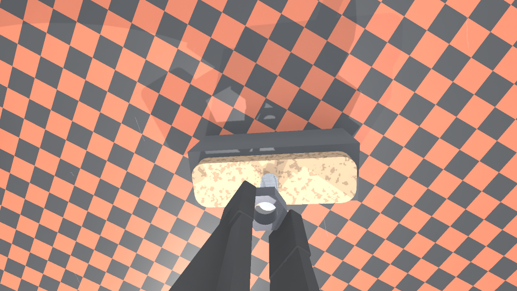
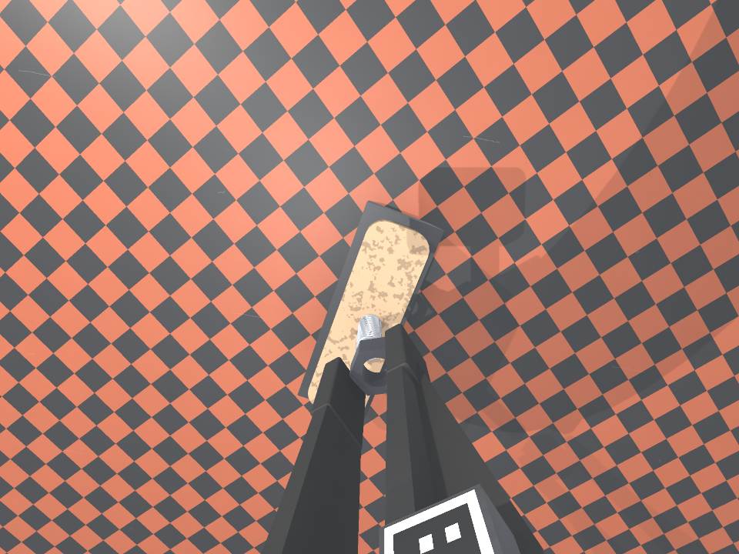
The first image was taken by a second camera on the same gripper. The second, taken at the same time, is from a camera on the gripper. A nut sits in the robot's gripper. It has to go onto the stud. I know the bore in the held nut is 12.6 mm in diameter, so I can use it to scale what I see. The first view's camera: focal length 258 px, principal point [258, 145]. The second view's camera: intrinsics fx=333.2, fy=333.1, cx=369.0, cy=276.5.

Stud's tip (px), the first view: [268, 202]
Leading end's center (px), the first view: [265, 203]
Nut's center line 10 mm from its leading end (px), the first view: [265, 213]
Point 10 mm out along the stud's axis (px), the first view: [267, 211]
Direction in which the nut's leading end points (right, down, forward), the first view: [0.03, -0.27, 0.96]
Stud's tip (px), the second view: [368, 349]
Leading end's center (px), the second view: [377, 359]
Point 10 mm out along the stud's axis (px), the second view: [367, 359]
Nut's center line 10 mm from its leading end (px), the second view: [377, 372]
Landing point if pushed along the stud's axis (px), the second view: [377, 349]
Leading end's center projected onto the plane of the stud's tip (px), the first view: [265, 196]
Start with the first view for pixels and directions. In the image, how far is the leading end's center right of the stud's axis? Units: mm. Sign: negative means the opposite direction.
-1.6
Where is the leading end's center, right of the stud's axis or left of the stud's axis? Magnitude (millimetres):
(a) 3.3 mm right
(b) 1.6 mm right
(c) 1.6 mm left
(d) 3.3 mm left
c
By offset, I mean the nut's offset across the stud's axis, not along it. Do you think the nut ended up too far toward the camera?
Yes
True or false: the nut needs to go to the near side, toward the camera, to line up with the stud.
False
